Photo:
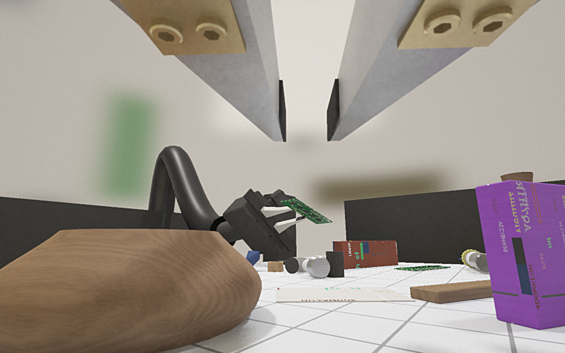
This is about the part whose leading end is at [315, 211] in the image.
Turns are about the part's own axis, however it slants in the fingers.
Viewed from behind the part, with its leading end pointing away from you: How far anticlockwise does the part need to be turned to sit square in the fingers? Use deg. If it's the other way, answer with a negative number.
24.0
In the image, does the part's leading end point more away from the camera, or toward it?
Toward
